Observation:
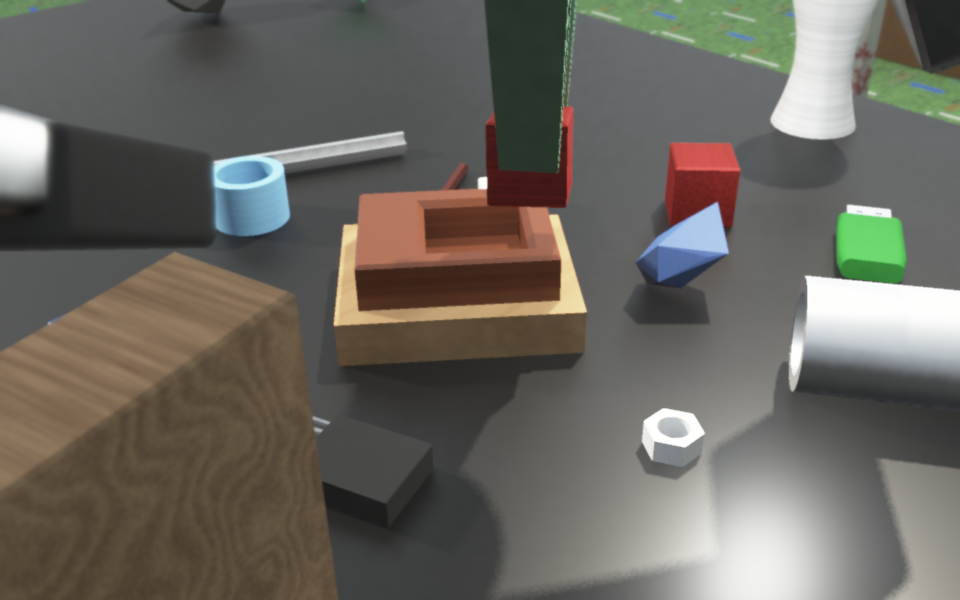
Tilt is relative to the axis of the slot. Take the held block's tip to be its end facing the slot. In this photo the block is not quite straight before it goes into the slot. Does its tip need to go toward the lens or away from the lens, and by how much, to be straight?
Away from the lens, 9°
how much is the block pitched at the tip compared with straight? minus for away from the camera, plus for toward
+9°
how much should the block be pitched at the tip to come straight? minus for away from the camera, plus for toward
-9°
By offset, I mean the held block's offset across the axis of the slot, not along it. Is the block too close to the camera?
Yes.
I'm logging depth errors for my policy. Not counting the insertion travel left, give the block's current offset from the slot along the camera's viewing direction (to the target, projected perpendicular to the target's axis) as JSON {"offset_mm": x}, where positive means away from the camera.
{"offset_mm": -9.1}
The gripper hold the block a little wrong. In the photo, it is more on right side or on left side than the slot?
Right side
